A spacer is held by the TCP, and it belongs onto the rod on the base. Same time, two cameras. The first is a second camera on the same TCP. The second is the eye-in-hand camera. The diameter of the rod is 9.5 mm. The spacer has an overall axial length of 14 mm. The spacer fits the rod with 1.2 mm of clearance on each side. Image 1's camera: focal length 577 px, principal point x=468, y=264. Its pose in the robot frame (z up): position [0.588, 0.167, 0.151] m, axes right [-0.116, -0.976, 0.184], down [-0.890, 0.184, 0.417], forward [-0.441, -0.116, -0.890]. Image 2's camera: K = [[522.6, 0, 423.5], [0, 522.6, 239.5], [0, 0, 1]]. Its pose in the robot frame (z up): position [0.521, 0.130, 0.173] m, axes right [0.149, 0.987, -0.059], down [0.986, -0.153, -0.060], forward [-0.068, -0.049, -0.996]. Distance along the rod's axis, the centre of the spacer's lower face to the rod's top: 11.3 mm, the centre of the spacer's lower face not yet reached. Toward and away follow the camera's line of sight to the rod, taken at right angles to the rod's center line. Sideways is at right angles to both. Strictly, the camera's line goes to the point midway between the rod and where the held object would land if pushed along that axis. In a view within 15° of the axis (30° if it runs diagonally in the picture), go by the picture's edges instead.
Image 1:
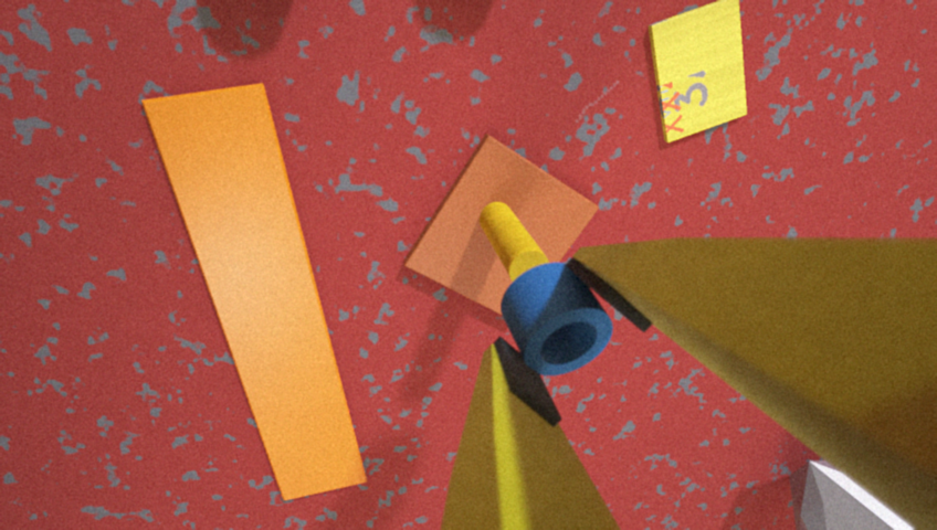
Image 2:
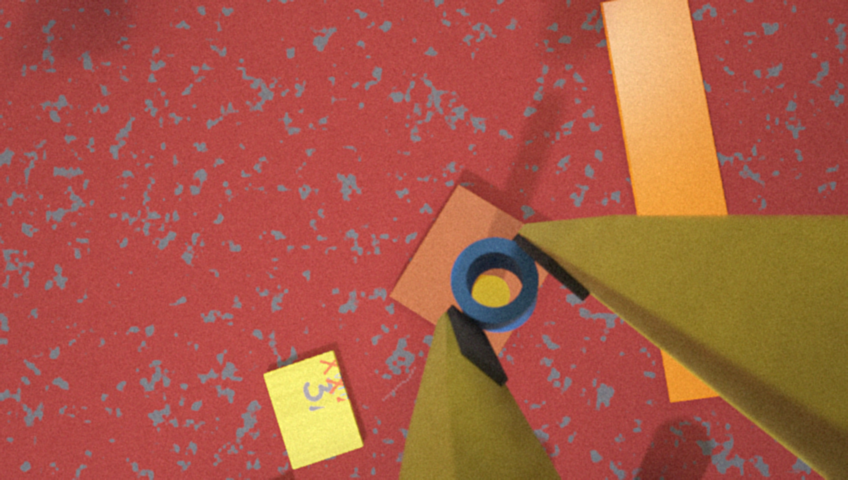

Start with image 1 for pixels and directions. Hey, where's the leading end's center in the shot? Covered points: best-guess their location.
x=541, y=295

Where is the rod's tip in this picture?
x=529, y=269

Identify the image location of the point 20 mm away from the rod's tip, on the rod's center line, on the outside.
x=558, y=313

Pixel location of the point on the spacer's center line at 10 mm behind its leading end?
x=560, y=329

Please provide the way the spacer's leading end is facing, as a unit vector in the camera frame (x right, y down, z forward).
[-0.29, -0.63, 0.72]

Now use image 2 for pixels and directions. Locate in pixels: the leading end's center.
x=497, y=293

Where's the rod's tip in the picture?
x=491, y=294

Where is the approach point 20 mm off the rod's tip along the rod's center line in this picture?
x=497, y=298

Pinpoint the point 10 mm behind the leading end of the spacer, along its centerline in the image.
x=495, y=283

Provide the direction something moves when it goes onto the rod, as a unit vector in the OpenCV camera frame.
[0.06, 0.06, 1.00]

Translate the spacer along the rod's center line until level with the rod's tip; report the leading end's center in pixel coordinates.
x=493, y=291

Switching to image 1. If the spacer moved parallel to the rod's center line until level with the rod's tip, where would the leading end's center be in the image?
x=526, y=272

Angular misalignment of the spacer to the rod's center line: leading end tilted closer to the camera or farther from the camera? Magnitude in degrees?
closer, 16 deg

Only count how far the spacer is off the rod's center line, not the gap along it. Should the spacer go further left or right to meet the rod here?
right

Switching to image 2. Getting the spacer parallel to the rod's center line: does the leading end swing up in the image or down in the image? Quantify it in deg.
up, 15 deg

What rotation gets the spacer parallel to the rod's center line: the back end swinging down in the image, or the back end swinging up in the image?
down

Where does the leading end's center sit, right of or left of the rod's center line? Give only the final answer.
right

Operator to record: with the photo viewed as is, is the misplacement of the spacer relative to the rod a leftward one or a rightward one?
Rightward
